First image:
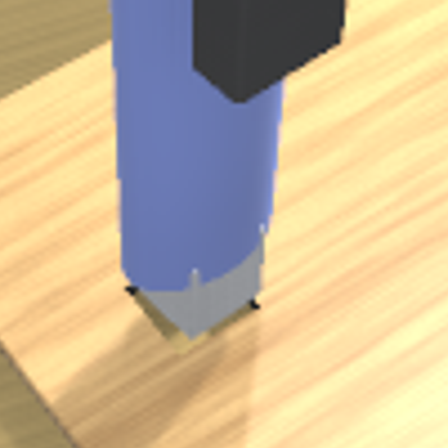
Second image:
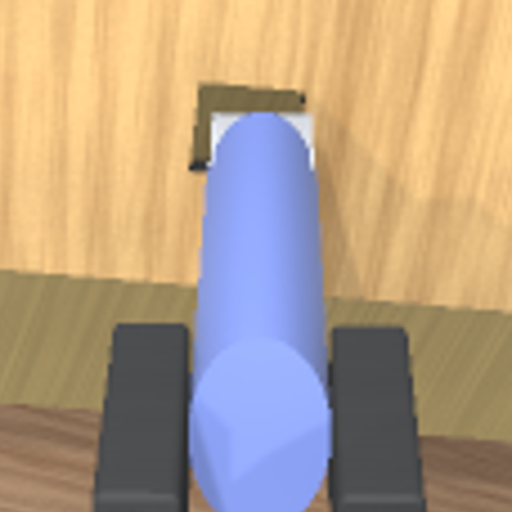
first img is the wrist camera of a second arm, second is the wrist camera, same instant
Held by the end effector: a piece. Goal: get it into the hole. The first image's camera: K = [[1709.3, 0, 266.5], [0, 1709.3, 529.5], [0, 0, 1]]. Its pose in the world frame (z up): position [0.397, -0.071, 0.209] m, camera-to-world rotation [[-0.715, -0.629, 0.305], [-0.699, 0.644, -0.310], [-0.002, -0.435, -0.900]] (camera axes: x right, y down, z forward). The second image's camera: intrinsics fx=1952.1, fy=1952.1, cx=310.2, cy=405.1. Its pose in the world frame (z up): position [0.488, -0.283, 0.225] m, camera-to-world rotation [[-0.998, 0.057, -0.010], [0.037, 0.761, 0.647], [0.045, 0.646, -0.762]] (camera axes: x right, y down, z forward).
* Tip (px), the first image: [195, 297]
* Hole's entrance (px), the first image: [192, 297]
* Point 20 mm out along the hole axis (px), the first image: [185, 205]
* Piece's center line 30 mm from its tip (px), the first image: [200, 132]
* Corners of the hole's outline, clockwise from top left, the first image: [124, 287], [204, 240], [261, 306], [179, 356]
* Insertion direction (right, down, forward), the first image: [0.00, 0.44, 0.90]
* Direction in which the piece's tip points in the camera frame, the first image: [-0.06, 0.52, 0.86]
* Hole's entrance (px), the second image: [246, 132]
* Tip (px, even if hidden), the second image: [262, 150]
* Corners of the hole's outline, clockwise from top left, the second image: [199, 81], [306, 91], [292, 181], [188, 171]
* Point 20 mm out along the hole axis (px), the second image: [250, 226]
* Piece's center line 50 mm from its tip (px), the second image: [260, 376]
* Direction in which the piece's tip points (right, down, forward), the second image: [-0.02, -0.56, 0.83]
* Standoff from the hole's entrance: 3 mm
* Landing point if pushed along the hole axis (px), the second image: [261, 138]
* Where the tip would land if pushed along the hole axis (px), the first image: [196, 309]
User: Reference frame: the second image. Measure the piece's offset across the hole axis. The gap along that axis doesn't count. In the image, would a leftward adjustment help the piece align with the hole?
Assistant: Yes
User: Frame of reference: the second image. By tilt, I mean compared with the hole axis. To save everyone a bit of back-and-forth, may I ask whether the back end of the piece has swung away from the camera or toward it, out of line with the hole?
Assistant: Toward
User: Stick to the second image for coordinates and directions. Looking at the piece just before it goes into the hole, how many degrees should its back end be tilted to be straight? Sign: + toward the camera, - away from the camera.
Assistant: -6°
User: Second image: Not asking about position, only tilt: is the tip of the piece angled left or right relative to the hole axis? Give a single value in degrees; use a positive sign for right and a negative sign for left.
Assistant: 1
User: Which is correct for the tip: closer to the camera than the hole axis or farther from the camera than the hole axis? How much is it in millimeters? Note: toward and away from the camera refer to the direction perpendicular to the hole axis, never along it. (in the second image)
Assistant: Farther, 1 mm
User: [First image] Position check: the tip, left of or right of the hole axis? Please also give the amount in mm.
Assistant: 0 mm
